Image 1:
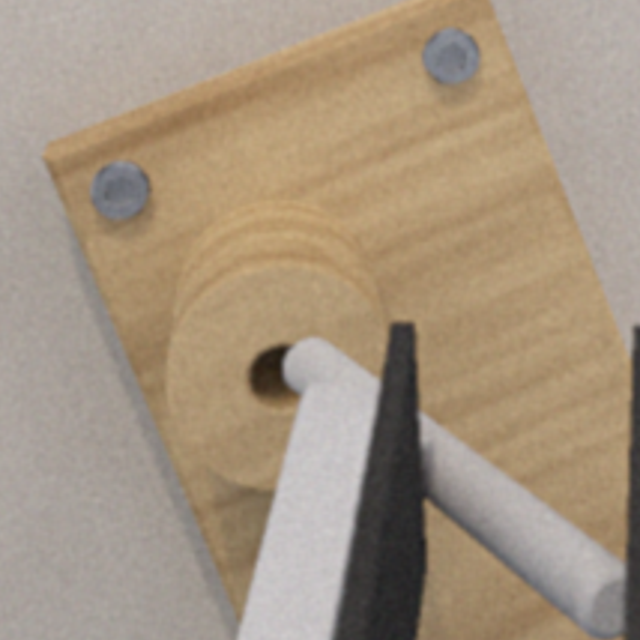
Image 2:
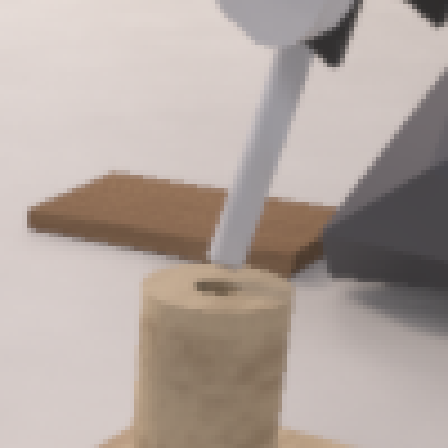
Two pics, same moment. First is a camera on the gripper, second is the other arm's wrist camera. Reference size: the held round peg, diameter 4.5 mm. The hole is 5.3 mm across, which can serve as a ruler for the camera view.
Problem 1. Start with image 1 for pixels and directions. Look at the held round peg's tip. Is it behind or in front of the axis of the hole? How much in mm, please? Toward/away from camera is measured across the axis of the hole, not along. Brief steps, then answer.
Image 1: tip at (308, 363), hole at (281, 378)
Image 2: tip at (223, 266), hole at (217, 286)
Let g be the gap along the axis, d the offset away from image 1's camera, and s the offset to the right in image 1
s ≈ 2.2 mm
In image 1 it looks -1.0 mm out along the axis: 0.27 g + 0.96 d - 0.02 s = -1.0
In image 2 it looks 2.5 mm out along the axis: 0.95 g - 0.22 d + 0.22 s = 2.5
Solving: g = 1.8 mm, d = -1.5 mm
=> In front, 1.5 mm

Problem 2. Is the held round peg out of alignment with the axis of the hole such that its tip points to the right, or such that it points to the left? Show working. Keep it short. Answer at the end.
Tip at (308, 363)
50 mm back along its center line: (577, 576)
If it were straight, that would be at (333, 592)
The difference has a component of 247.5 px to the right
At about 16.97 px/mm, that's 247.5 / 16.97 = 14.6 mm
Its back end leans asin(14.6 / 50) = 17° that way, so its tip points to the left
=> Left

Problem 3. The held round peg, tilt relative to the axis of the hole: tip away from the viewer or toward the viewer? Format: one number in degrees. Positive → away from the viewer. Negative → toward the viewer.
-3
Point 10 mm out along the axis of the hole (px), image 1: (284, 414)
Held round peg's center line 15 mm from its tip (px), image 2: (264, 143)
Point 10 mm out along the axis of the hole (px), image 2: (225, 204)
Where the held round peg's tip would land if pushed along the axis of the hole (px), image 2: (222, 280)
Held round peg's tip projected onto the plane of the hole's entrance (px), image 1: (307, 357)
